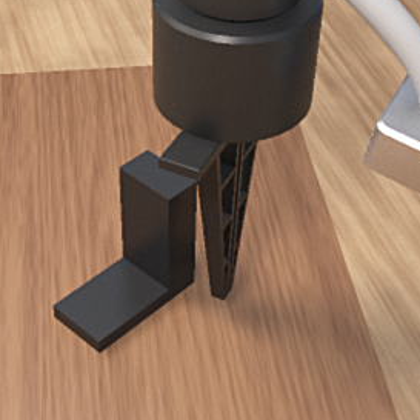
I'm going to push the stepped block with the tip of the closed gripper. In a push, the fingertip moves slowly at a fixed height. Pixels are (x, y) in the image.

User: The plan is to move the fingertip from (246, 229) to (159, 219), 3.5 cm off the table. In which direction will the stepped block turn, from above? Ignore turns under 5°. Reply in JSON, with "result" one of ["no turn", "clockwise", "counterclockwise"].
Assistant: {"result": "counterclockwise"}
